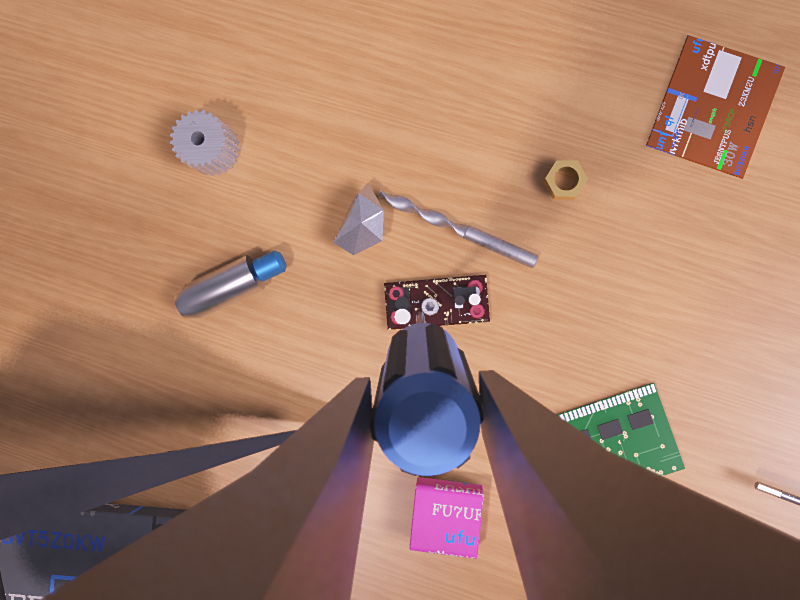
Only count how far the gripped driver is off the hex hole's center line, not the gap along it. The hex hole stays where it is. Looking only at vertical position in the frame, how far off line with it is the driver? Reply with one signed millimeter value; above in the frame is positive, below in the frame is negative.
-4 mm

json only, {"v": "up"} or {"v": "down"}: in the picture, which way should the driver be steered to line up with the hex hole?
{"v": "up"}

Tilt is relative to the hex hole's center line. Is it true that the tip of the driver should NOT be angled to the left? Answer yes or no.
yes

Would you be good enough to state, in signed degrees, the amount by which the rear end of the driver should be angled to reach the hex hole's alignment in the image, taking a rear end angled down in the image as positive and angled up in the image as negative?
-8°

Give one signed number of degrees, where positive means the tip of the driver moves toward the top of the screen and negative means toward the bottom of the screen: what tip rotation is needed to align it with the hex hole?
-8

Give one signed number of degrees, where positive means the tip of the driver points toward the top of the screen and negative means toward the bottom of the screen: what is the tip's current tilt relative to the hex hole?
8

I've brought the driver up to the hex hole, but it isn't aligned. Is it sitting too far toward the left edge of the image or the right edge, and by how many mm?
The left edge, 3 mm
